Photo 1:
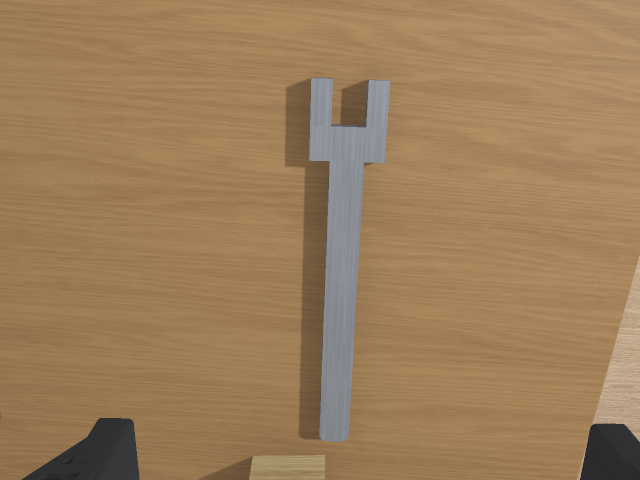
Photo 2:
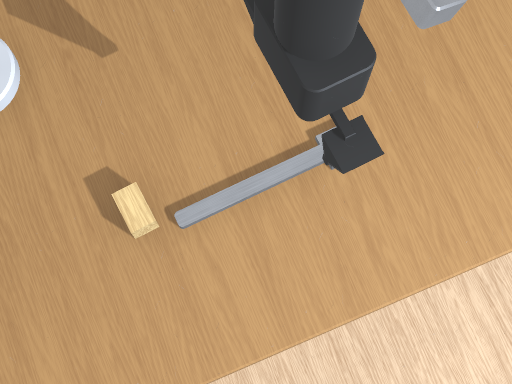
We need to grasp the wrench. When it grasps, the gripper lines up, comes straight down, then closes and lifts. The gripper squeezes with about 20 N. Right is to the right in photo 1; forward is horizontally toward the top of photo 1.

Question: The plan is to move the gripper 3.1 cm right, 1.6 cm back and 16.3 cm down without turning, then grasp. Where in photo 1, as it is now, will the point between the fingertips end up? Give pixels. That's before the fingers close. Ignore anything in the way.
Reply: [398, 257]

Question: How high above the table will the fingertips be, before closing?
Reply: 0.6 cm

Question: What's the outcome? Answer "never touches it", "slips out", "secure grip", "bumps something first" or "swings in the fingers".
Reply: secure grip
